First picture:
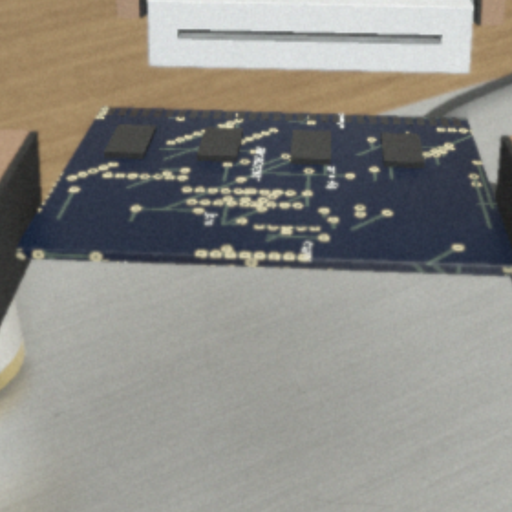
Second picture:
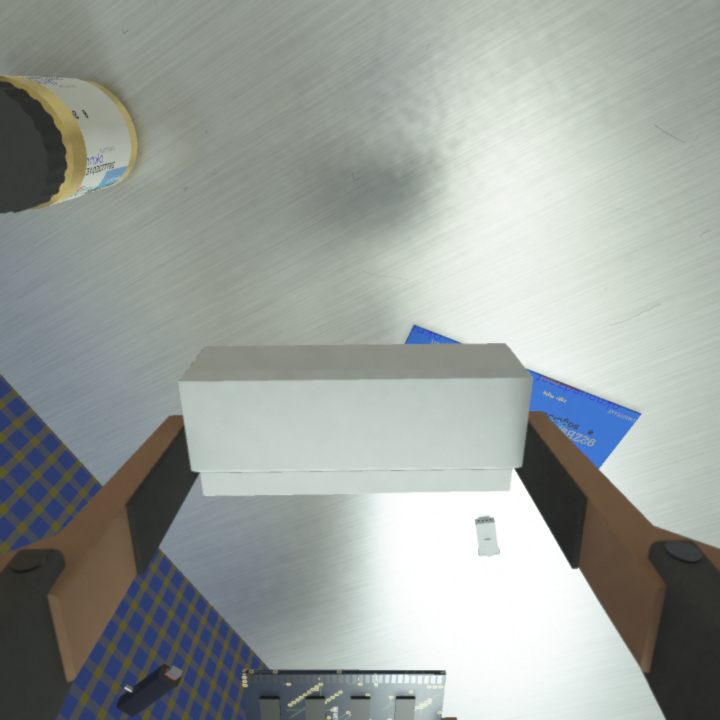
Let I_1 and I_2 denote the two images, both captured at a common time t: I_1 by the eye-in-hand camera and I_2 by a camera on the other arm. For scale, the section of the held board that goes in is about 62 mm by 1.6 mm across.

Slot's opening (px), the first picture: (309, 37)
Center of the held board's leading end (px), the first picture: (283, 115)
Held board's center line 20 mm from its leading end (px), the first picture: (276, 167)
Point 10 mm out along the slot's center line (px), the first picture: (309, 49)
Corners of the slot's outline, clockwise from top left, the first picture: (177, 29), (441, 34), (440, 45), (177, 39)
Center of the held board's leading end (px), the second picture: (344, 671)
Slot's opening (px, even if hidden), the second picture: (357, 475)
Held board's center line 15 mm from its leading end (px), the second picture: (344, 704)
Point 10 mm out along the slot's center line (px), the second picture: (357, 506)
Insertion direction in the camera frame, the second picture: [-0.01, -0.93, -0.38]
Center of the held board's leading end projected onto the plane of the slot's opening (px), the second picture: (339, 488)
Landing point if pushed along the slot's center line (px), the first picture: (290, 13)
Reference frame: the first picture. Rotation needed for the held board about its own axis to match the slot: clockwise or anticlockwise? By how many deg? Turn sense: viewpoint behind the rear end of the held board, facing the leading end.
0 deg
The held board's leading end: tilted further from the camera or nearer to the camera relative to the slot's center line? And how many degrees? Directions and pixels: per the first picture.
1 deg nearer
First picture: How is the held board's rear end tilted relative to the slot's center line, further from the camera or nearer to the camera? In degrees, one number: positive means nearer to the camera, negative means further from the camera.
-1
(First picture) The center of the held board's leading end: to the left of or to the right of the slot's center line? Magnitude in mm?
4.6 mm left
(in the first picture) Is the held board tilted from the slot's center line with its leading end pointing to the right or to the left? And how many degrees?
1 deg right
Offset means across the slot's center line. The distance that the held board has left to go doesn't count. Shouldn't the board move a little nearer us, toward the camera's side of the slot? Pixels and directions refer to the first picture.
No
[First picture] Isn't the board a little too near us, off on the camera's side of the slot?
Yes
